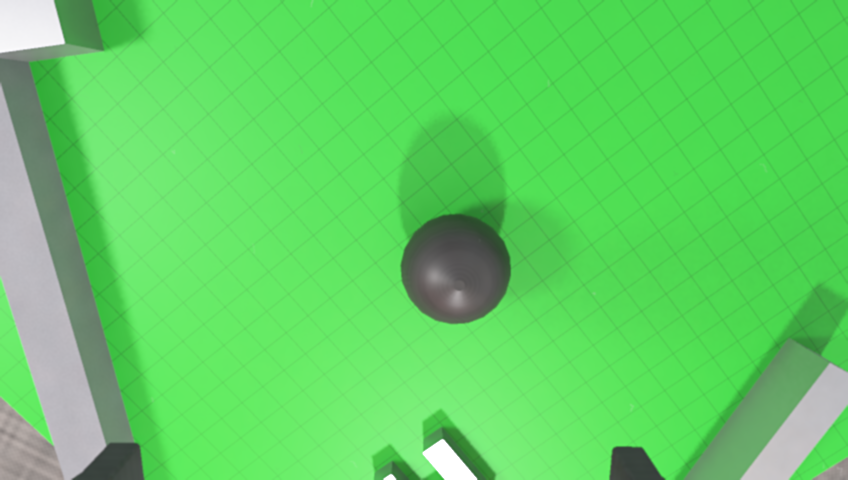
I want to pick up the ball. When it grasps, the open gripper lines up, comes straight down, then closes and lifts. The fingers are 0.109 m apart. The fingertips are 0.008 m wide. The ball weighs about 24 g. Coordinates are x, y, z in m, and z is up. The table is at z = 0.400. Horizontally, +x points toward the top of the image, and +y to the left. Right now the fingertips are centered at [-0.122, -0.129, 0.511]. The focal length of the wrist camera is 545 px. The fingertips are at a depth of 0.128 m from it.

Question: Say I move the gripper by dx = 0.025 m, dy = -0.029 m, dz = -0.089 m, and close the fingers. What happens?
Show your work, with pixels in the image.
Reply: Open fingertips: [328, 259] and [613, 261]
Their height above the table: 0.023 m
Way in: clear.
The fingers overlap it by 0.020 m from their tips.
Width at the pads: 0.041 m
Once gripped, the pads press on it about 10° from head-on.
Weight: about 24 g
Center of mass: [455, 268], 0.004 m horizontally from the middle of where it's gripped
The pads can hold that.
Answer: It's held firmly, and lifts cleanly.

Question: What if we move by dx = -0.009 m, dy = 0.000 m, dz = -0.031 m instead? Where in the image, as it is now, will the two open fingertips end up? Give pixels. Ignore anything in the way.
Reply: [200, 422] and [571, 425]
